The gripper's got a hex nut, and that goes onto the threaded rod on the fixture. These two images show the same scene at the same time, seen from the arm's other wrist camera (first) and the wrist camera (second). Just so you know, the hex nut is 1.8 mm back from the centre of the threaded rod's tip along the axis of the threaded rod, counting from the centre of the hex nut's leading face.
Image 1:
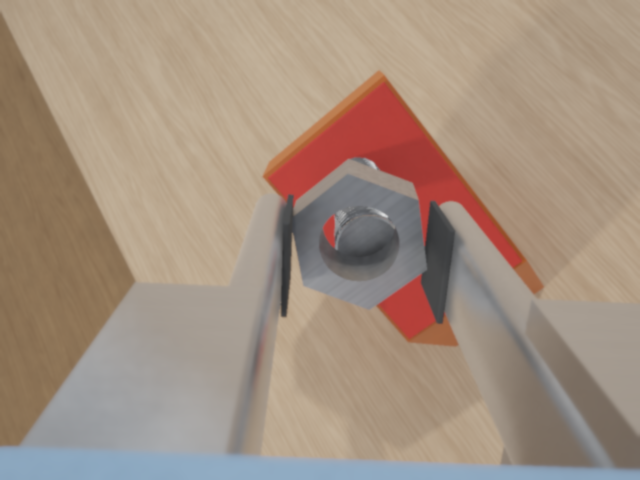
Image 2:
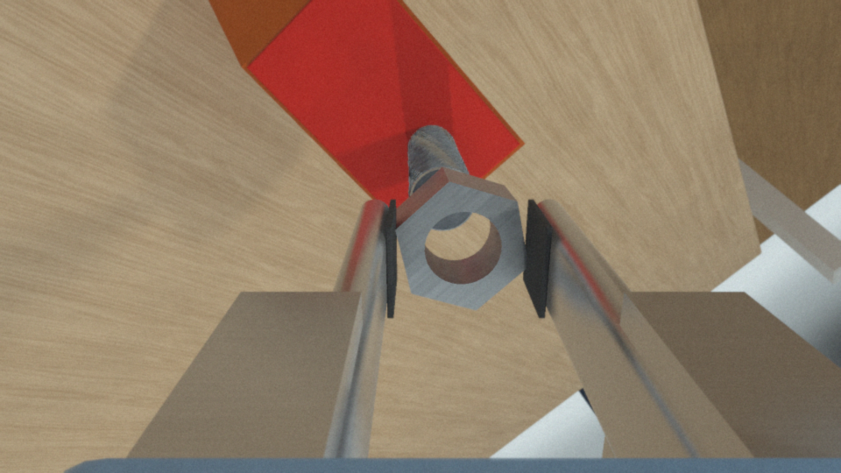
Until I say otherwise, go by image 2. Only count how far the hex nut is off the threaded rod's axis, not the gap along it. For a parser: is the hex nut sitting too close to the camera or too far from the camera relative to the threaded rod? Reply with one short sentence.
It is too far from the camera.
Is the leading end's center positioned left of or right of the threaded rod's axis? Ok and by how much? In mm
right, 1.6 mm
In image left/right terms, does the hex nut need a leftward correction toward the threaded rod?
Yes
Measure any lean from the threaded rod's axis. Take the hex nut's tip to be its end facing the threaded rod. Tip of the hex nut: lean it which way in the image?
Right
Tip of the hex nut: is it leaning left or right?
Left.
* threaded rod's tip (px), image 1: (369, 247)
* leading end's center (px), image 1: (358, 223)
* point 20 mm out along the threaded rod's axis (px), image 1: (373, 275)
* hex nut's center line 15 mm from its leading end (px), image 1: (359, 241)
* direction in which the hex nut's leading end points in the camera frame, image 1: [0.06, -0.34, 0.94]
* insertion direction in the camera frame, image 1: [0.02, -0.34, 0.94]
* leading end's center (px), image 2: (455, 227)
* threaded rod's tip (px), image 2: (443, 199)
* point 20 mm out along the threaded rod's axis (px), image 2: (447, 221)
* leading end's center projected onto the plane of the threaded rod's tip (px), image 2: (454, 225)
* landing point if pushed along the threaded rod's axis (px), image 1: (358, 221)
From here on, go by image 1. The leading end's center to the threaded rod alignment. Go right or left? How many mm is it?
right, 1.8 mm
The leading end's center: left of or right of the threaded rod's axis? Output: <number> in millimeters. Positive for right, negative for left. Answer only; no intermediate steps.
-1.8
